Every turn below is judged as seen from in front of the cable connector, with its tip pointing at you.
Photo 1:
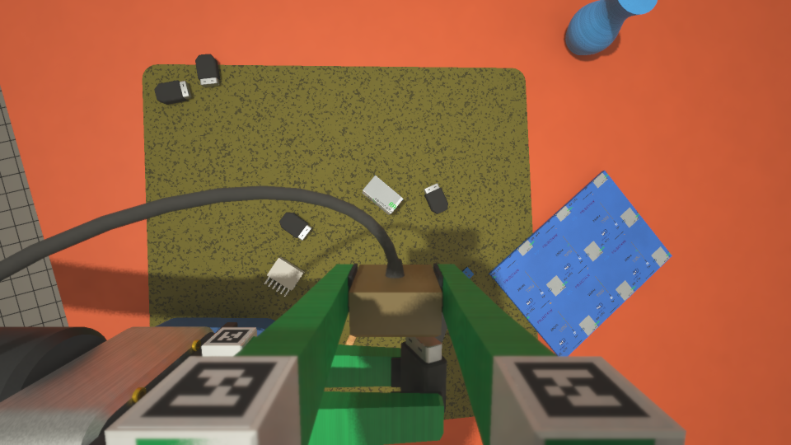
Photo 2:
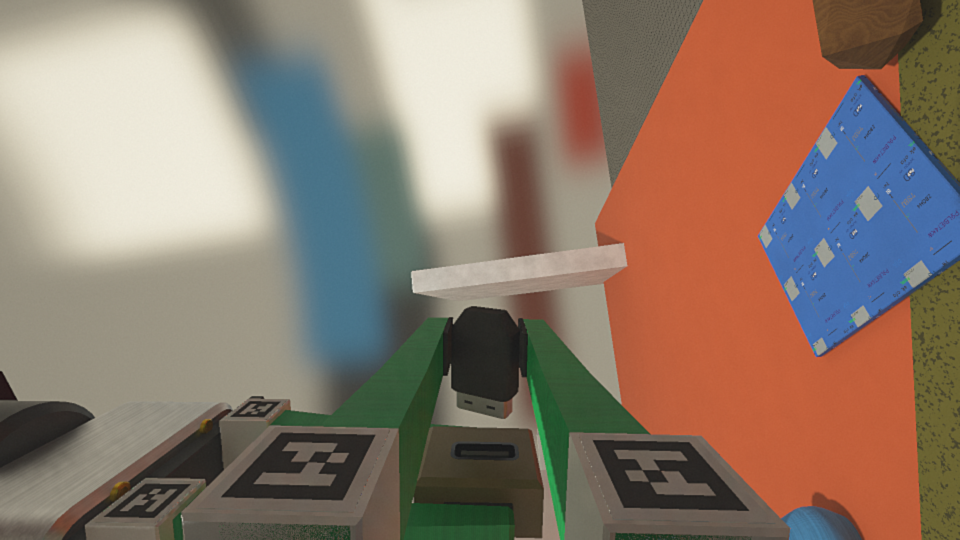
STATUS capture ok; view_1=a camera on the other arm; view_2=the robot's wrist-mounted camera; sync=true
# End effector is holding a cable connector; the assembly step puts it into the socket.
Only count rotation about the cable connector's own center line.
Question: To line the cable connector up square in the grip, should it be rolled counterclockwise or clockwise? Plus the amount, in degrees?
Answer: Clockwise, 25.4°
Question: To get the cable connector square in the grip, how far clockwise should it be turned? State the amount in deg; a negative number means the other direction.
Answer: 25.4
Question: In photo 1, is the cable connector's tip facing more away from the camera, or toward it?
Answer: Toward
